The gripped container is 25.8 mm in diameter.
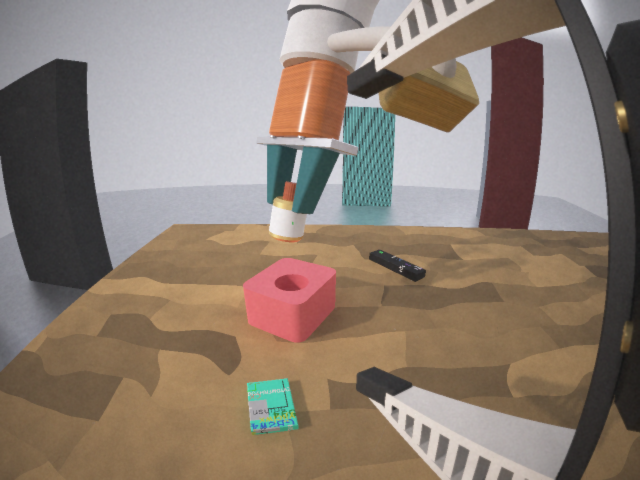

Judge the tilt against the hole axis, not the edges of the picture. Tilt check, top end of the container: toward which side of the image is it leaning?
Right

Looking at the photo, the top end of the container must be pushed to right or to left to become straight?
left

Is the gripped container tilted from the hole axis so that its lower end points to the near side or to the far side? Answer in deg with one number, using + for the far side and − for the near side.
-5

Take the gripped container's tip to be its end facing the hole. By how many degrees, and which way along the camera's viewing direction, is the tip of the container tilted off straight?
5° toward the camera

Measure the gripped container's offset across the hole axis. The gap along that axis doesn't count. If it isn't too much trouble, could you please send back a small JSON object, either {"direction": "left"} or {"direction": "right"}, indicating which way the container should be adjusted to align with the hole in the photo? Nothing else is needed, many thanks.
{"direction": "right"}

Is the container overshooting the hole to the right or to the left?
left

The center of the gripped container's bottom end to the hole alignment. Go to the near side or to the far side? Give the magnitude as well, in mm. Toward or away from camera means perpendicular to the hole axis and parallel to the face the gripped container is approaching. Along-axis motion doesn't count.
far side, 2 mm

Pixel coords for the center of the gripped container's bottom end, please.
(285, 237)

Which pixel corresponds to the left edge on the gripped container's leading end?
(271, 235)

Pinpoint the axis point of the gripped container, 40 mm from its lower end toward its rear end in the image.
(293, 185)

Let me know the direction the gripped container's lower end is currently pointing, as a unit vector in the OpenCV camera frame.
[-0.18, 0.95, 0.26]

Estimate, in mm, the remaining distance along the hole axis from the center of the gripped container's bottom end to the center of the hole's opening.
40 mm

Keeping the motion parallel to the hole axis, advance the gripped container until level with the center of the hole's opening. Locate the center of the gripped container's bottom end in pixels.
(287, 283)
